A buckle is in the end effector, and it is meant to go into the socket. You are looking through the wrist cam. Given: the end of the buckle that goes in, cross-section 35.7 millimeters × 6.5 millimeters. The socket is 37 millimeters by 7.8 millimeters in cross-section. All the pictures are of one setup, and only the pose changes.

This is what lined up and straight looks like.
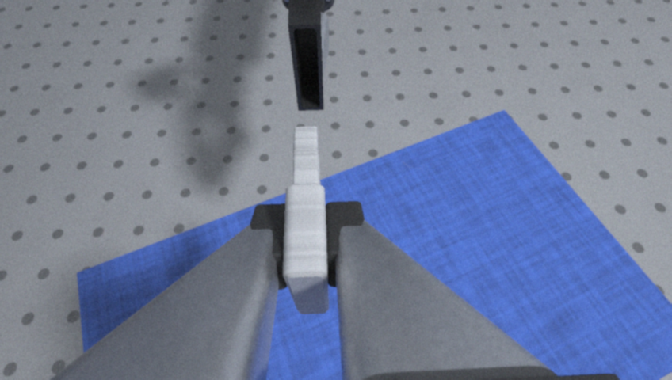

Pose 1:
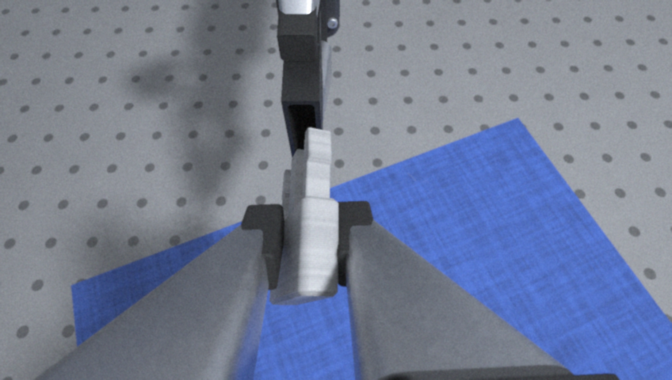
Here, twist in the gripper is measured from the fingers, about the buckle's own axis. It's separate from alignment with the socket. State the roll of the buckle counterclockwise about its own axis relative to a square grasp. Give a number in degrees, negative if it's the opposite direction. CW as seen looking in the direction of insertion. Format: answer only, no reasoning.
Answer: -19
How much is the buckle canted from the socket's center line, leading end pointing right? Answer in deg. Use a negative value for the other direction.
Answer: 1
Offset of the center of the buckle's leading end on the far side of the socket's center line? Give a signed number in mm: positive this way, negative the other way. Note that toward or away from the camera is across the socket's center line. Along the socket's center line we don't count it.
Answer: -3.8
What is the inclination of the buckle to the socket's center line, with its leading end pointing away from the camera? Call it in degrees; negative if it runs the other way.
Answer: -5
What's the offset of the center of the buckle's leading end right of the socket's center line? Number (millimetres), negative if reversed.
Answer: -0.1
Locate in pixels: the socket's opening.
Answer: (305, 141)
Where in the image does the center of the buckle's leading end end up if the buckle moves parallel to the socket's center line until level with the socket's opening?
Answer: (305, 134)
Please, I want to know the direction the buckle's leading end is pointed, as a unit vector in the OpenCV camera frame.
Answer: [0.01, -0.93, 0.36]

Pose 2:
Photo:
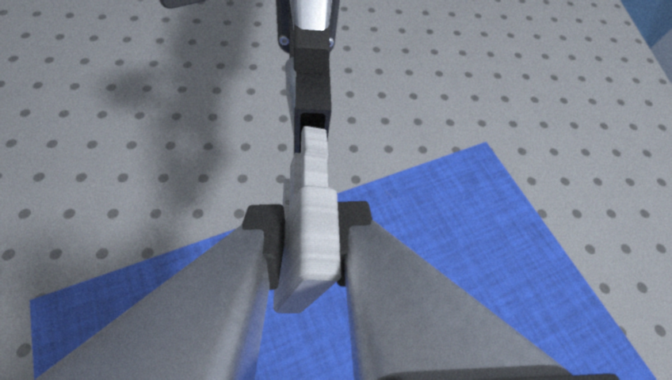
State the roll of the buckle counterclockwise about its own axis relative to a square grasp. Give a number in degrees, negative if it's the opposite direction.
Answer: -17
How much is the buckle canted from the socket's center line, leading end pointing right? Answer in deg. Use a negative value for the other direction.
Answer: 0
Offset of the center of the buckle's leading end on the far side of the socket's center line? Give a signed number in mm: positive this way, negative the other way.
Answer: -6.4
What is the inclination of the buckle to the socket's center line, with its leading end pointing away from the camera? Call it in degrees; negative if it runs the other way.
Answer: 0
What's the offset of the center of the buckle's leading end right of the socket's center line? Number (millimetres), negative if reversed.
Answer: -2.7
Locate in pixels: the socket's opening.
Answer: (310, 149)
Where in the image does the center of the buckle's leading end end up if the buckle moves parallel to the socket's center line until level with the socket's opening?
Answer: (302, 137)
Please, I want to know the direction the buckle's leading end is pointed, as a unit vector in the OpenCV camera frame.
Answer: [-0.04, -0.87, 0.49]

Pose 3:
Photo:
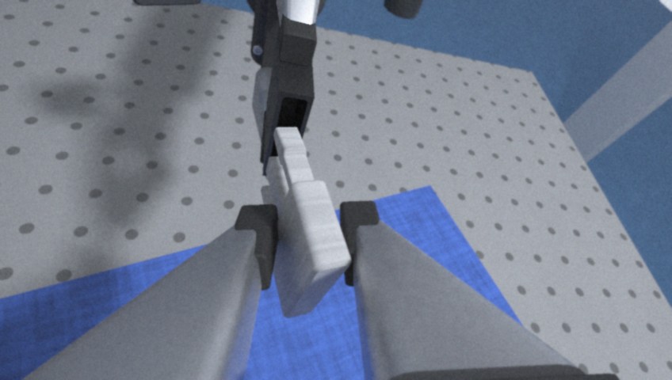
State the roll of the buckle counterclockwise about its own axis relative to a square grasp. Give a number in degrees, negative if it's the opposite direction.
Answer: -17
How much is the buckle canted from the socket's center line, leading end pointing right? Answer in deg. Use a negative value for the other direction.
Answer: -14
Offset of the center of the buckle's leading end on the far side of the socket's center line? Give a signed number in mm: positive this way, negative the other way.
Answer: -1.8
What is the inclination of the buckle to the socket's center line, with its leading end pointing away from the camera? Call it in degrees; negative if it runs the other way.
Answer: -5
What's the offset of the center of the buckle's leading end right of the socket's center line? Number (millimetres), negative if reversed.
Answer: -2.5
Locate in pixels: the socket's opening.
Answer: (285, 141)
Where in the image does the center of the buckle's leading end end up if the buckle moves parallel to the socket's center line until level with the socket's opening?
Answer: (278, 136)
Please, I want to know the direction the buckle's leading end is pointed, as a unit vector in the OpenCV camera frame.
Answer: [-0.30, -0.83, 0.48]

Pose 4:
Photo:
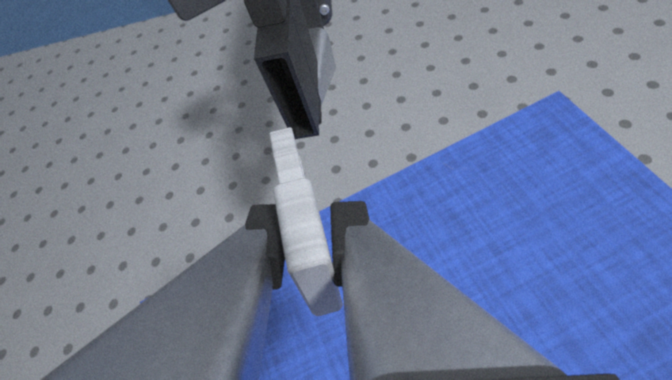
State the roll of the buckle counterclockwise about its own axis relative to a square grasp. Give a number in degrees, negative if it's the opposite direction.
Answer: 6
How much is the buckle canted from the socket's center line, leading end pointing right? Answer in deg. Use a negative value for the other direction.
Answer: -11
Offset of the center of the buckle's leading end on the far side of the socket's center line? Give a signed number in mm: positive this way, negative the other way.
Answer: 2.6
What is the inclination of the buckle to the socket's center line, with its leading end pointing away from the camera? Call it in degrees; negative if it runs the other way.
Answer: 5
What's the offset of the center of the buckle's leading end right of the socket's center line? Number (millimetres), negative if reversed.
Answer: 0.8
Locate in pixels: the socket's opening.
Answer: (290, 102)
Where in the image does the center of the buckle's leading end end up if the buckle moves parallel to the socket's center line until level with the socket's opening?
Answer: (292, 107)
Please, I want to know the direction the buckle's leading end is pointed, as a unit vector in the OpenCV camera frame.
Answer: [-0.24, -0.80, 0.55]

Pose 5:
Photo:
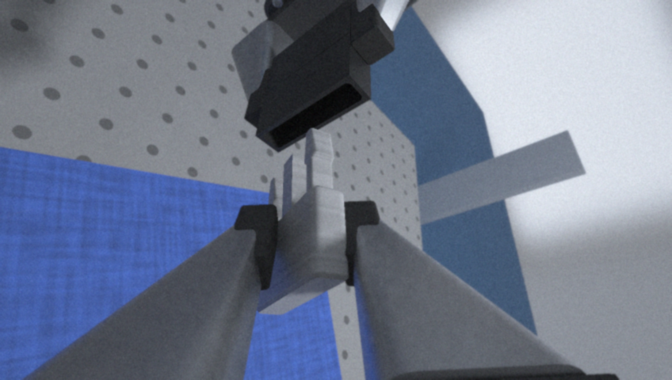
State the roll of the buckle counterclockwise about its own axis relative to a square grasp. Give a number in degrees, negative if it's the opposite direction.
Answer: -29
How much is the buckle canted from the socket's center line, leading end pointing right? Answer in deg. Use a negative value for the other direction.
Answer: -5
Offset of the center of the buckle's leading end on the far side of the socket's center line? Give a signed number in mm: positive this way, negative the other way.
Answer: 7.9
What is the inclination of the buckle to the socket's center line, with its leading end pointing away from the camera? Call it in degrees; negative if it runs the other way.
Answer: -5
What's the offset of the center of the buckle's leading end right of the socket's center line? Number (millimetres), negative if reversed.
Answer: -2.1
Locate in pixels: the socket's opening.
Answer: (309, 118)
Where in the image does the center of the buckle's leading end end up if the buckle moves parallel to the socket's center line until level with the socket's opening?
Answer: (300, 135)
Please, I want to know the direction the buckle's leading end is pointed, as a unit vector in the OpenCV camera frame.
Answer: [-0.04, -0.86, 0.51]

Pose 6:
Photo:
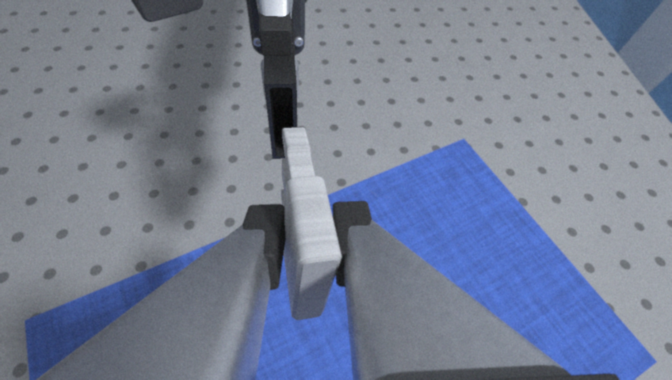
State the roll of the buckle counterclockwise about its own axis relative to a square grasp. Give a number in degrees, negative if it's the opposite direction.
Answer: -8
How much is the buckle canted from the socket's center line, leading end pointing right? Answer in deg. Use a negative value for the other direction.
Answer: -5
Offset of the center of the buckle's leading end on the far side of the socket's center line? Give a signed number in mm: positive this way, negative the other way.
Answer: -8.6
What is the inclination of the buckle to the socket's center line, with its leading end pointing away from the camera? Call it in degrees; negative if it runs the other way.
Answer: 3
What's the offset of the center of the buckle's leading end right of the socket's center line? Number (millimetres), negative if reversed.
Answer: 2.2
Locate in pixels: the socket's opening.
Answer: (283, 125)
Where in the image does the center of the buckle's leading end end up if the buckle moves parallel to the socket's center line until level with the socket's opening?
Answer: (288, 108)
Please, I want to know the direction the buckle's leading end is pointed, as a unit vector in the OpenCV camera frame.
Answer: [-0.20, -0.79, 0.57]

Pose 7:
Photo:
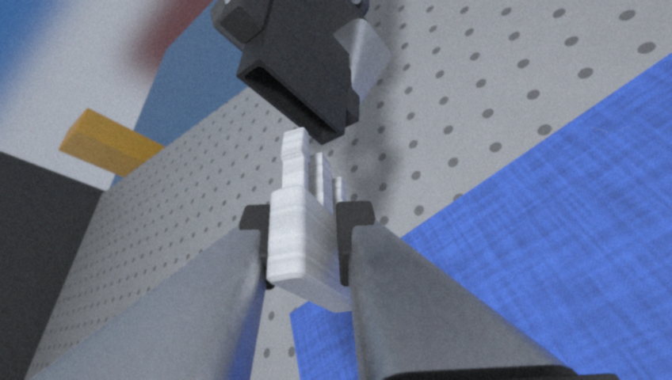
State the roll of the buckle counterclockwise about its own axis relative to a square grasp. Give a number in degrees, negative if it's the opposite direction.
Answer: 23
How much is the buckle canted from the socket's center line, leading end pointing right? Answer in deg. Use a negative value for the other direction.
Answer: -6
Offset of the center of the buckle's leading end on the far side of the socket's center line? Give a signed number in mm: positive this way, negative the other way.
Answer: 4.3
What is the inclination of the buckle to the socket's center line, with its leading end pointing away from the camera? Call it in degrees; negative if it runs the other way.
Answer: 0
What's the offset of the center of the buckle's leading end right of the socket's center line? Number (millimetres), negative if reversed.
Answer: 9.2
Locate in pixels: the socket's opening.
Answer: (294, 107)
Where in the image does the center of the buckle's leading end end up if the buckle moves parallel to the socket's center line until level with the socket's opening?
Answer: (321, 120)
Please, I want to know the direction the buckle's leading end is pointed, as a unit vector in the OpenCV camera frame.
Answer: [-0.04, -0.86, 0.51]
